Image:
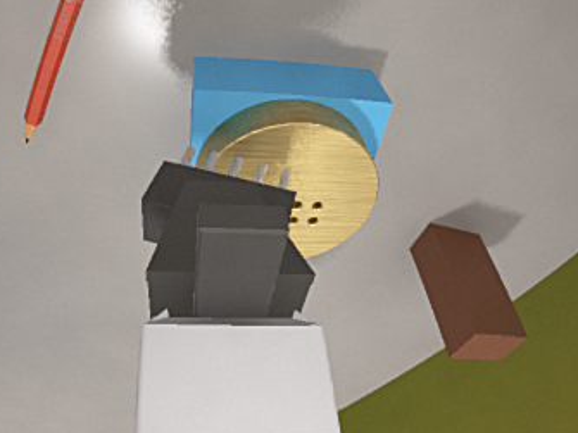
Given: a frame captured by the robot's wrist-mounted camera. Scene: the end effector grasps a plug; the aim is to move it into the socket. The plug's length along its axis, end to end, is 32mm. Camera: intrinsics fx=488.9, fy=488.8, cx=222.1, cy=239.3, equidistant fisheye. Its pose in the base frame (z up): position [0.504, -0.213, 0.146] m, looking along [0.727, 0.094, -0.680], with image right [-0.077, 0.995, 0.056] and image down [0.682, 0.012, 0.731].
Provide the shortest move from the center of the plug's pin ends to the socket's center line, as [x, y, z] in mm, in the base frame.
[24.7, 16.7, 0.0]

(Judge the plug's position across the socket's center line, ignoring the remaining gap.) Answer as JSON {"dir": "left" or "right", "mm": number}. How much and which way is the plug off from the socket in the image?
{"dir": "left", "mm": 10}

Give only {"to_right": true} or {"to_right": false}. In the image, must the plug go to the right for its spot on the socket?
{"to_right": true}

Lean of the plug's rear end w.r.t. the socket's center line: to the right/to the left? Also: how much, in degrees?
18 deg left

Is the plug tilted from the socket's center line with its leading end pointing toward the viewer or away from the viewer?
away

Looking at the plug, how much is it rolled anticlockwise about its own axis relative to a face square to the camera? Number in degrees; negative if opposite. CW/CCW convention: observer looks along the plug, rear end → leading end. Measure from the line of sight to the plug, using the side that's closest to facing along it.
+12

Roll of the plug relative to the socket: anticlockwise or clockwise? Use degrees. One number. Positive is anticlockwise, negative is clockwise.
0

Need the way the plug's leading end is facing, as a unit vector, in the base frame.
[-0.01, 0.32, -0.95]

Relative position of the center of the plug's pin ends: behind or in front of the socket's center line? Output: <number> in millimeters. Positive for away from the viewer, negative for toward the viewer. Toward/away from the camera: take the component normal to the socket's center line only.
-28

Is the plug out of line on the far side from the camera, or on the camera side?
On the camera side, 28 mm.

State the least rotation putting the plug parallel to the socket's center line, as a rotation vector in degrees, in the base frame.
[-19, -1, 0]

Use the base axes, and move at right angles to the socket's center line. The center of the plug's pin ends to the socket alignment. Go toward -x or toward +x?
+x
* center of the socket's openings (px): (274, 213)
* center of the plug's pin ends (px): (237, 170)
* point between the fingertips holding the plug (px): (214, 219)
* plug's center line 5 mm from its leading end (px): (234, 179)
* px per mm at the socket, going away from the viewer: 1.9
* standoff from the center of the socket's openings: 6 mm
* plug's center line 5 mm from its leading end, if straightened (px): (239, 179)
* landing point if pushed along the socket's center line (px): (236, 159)
